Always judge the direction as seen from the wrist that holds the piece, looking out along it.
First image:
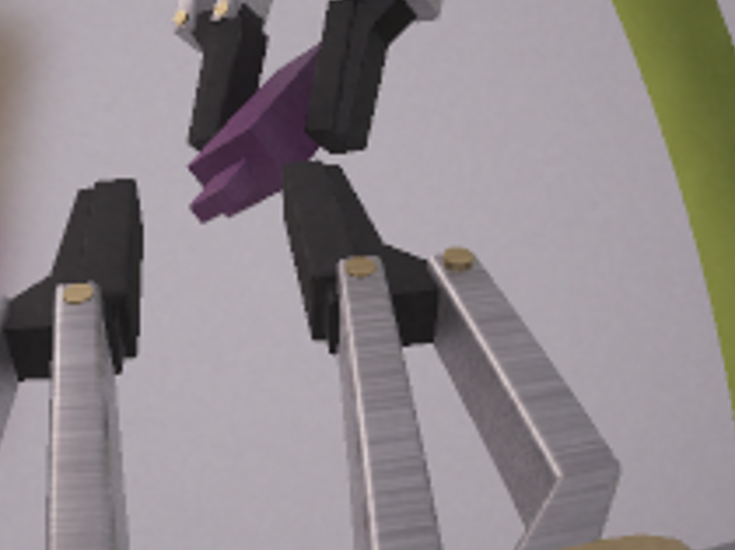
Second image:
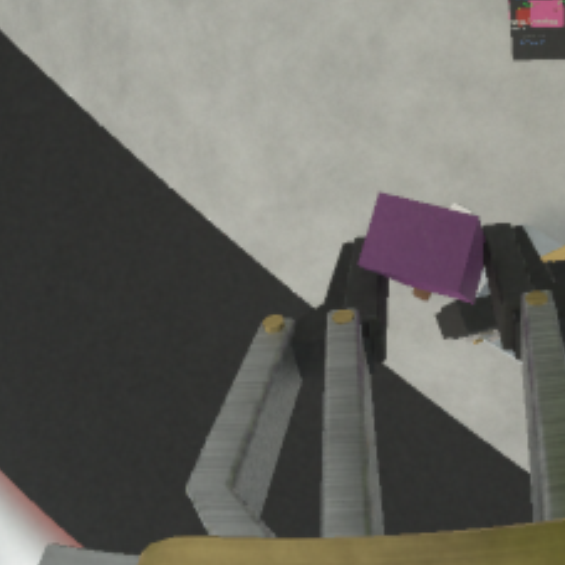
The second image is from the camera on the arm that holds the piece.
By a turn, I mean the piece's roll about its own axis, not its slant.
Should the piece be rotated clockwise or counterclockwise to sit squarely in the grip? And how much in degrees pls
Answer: counterclockwise, 20.8°

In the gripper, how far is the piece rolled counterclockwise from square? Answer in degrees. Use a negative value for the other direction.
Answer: -20.8
